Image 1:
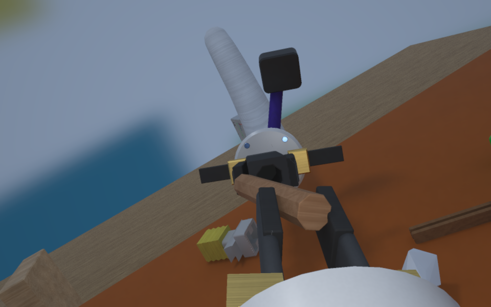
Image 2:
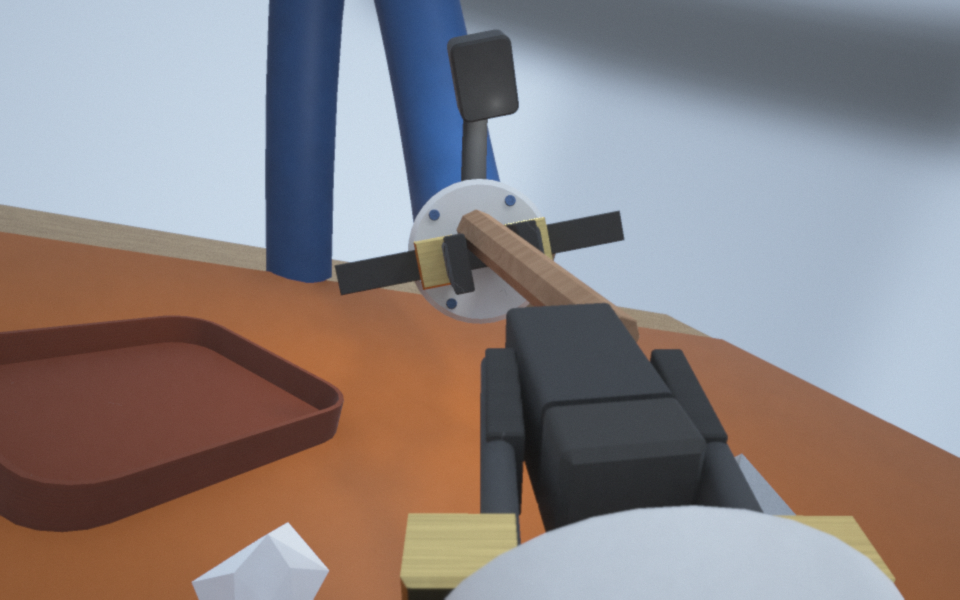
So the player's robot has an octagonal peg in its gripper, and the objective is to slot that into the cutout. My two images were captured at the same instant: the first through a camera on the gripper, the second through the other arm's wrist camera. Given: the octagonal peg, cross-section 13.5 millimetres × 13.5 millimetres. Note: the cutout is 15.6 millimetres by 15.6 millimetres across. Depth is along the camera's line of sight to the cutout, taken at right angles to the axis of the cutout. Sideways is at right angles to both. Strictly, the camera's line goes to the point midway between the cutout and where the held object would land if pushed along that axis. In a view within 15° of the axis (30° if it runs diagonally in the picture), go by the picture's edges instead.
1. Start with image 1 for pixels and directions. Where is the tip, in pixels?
[244, 184]
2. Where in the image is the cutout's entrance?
[269, 177]
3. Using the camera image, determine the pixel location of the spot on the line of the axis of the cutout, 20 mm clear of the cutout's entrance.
[273, 182]
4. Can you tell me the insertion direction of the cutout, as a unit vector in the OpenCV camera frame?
[-0.02, -0.06, 1.00]
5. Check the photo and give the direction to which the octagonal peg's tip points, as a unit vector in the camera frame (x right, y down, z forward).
[-0.29, -0.02, 0.96]
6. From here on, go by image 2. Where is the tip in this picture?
[617, 341]
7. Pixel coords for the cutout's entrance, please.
[556, 351]
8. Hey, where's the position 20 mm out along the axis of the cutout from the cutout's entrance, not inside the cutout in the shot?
[538, 313]
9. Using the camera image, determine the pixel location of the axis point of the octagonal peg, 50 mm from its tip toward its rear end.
[526, 269]
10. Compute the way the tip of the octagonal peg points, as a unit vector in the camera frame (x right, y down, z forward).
[0.40, 0.40, -0.82]
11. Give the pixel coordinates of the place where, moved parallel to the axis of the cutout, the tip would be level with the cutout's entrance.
[622, 350]
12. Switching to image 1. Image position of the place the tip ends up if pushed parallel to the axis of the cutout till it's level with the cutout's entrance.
[244, 183]
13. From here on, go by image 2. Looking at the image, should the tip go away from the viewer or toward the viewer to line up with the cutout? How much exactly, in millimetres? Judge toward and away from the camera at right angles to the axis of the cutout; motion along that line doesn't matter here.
Toward, 9.2 mm
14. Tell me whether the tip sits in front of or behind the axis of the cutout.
Behind
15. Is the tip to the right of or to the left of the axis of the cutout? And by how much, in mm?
Right, 14.4 mm
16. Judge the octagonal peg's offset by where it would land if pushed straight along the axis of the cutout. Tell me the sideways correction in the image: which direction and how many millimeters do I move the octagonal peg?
Left, 14.4 mm
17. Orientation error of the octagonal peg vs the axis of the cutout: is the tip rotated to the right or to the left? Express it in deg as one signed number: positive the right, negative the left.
14
